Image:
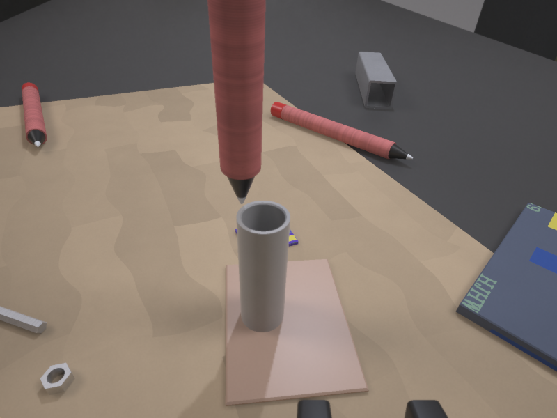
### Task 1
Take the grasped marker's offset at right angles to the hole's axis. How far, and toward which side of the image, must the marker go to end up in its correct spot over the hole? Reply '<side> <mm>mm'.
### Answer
right 8.3mm
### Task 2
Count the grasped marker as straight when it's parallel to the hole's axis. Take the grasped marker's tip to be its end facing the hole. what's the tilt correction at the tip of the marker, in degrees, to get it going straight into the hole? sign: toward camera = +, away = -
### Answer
+8°
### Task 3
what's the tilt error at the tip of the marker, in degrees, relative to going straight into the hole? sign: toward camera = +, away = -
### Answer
-8°
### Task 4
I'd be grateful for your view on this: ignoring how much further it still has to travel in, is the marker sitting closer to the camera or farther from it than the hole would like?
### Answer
farther
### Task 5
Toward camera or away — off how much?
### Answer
8.5 mm away from the camera.
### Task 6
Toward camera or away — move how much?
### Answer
8.5 mm toward the camera.
